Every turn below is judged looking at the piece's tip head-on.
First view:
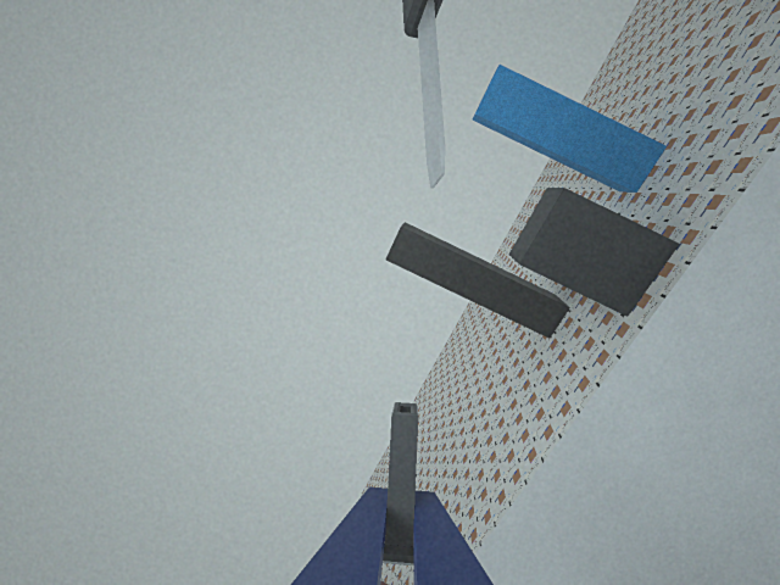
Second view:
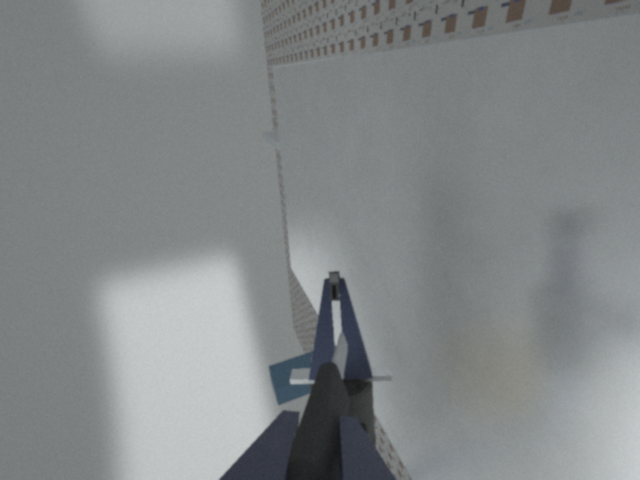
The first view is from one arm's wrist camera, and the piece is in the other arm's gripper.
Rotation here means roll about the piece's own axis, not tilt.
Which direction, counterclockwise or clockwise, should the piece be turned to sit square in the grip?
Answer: Counterclockwise
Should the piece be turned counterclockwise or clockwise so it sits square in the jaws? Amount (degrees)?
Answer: Counterclockwise, 25°
